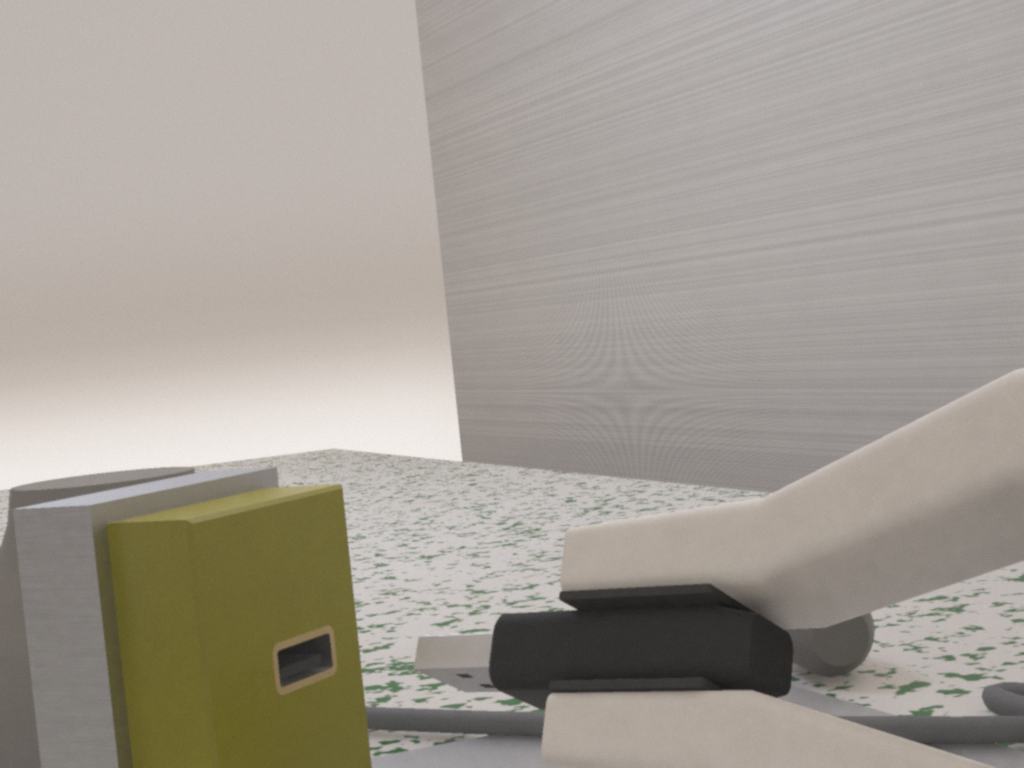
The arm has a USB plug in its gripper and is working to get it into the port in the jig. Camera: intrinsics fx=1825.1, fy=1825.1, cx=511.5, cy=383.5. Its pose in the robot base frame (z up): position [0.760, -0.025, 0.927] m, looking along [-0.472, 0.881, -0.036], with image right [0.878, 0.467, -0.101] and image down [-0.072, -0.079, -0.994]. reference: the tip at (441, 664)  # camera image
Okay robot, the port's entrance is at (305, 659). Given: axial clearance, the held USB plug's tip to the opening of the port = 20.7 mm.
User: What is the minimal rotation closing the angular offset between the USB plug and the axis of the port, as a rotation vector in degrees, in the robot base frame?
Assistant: [0, 2, 4]
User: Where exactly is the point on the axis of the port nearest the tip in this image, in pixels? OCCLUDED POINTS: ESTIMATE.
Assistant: (439, 659)
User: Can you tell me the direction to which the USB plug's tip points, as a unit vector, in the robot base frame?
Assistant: [-1.00, 0.07, -0.04]
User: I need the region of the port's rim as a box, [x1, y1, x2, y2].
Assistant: [276, 632, 333, 688]
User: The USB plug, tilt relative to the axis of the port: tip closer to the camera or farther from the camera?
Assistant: farther
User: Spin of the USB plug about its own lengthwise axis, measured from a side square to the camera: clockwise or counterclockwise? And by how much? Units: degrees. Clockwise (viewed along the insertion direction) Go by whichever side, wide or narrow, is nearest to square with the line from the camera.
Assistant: clockwise, 15°
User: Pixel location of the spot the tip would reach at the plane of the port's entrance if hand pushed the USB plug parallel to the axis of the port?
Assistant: (308, 664)
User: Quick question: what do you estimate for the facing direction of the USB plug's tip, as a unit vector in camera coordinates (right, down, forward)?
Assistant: [-0.84, 0.11, 0.53]
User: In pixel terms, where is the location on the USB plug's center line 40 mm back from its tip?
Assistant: (723, 656)
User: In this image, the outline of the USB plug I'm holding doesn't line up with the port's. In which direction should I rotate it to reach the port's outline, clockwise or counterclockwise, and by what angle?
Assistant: Counterclockwise, 27°.
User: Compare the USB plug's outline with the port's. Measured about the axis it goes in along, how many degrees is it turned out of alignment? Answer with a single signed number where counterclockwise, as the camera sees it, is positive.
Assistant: -27 degrees
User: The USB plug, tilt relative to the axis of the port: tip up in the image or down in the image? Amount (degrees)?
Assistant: down, 1°
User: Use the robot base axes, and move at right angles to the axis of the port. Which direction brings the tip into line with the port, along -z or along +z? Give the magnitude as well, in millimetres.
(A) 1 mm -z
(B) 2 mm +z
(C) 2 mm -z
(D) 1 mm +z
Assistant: D
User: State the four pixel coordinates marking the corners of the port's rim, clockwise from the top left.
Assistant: (276, 651), (329, 632), (333, 667), (280, 688)
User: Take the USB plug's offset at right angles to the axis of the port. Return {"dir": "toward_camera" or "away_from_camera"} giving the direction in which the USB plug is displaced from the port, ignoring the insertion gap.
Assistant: {"dir": "away_from_camera"}
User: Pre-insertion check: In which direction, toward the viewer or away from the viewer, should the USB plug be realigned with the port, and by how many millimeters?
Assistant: Toward the viewer, 1 mm
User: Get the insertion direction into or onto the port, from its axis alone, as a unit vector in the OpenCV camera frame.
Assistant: [-0.88, 0.07, 0.47]
